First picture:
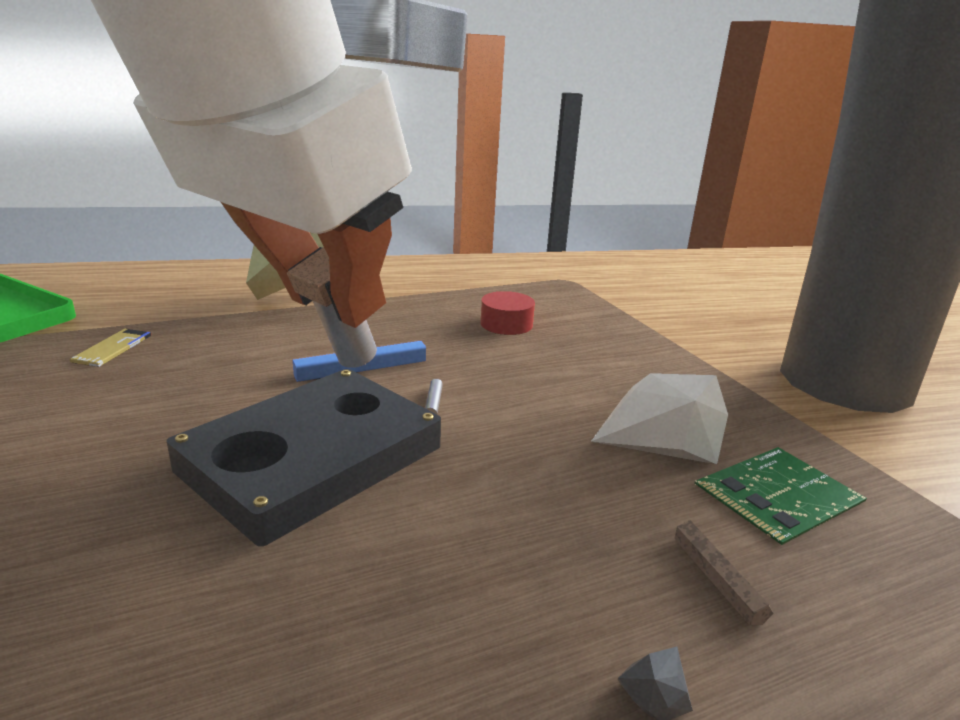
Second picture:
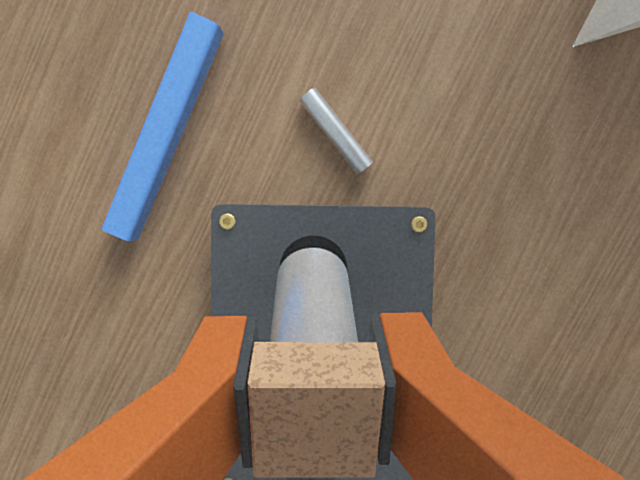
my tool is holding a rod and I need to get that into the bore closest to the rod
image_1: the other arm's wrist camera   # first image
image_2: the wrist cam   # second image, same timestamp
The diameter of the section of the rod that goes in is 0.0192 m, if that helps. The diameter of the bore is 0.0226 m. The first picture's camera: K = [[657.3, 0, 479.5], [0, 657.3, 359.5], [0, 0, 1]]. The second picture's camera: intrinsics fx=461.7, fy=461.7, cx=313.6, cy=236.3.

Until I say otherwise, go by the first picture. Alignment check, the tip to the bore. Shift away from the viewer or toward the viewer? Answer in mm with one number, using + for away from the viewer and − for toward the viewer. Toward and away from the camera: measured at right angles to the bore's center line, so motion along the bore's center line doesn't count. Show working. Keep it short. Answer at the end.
Tip at (357, 355), bore at (357, 403)
Gap along the axis ≈ 26.1 mm
Pushed straight in, it lands at (359, 402)
Its miss has a component of 1.2 px away from the viewer
Scale that way ≈ 1.0 px/mm
Offset = 1.2 / 1.0 = 1.2 mm
Answer: -1.2
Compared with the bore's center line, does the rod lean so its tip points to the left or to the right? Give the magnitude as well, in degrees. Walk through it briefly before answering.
Tip at (357, 355)
50 mm back along its center line: (323, 270)
If it were straight, that would be at (354, 254)
The difference has a component of 30.8 px to the left
At about 2.33 px/mm, that's 30.8 / 2.33 = 13.2 mm
Its tail end leans asin(13.2 / 50) = 15° that way, so its tip points to the right
Answer: 15 degrees right
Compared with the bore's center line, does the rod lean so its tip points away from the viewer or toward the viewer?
Away
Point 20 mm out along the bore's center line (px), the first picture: (355, 367)
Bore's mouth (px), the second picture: (313, 269)
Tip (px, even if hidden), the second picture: (312, 277)
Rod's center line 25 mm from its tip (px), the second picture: (313, 334)
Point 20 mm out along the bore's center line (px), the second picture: (312, 280)
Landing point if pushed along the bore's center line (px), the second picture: (313, 264)
